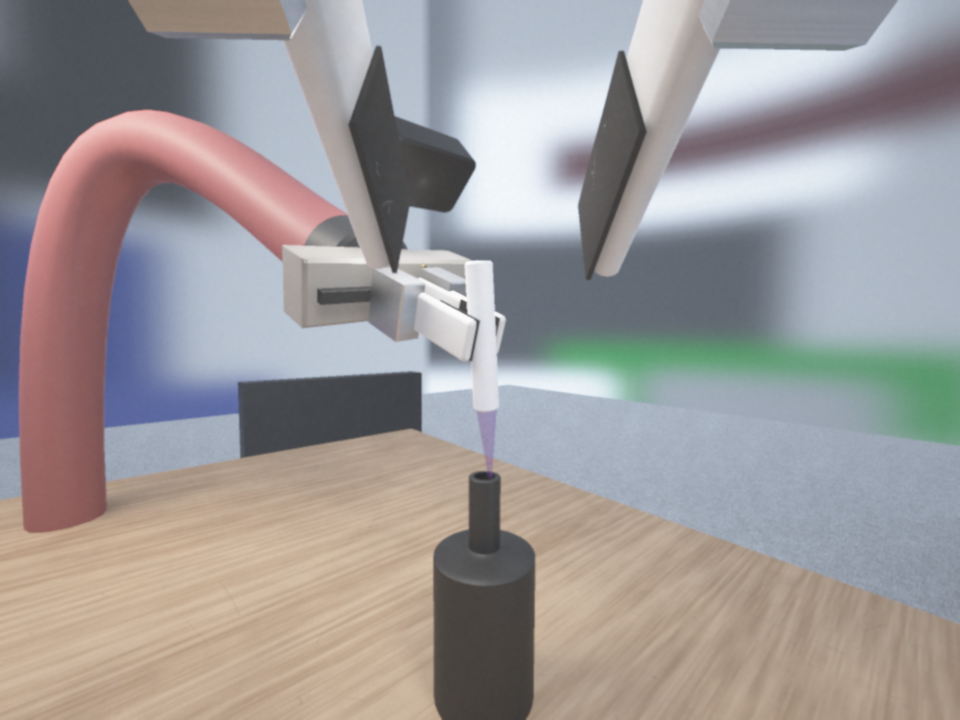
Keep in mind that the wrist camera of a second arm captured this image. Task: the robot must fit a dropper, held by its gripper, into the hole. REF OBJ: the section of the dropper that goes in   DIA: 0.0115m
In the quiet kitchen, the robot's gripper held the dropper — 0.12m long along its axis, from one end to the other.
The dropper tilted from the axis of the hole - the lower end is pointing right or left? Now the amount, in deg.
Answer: Right, 3°

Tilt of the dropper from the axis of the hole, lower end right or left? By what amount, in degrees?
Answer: Right, 3°

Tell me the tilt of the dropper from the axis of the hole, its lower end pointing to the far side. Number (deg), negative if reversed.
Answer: 7

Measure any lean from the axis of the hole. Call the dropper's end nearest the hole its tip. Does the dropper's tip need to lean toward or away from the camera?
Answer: It needs to lean toward the camera.

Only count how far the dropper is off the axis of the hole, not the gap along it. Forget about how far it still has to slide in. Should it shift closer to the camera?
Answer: No

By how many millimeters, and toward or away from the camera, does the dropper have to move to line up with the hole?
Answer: 2.7 mm away from the camera.

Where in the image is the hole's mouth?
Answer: (484,476)

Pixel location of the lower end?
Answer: (490,476)

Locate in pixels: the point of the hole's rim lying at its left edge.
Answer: (473,475)

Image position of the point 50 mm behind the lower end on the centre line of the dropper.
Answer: (485,392)

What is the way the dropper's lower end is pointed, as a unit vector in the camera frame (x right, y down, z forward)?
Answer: [0.05, 0.98, 0.18]

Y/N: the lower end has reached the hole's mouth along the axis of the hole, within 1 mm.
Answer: Yes

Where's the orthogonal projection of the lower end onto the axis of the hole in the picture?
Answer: (484,474)

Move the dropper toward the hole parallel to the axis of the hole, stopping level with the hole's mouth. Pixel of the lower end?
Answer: (490,477)

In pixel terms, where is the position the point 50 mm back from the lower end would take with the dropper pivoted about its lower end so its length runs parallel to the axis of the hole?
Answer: (490,390)
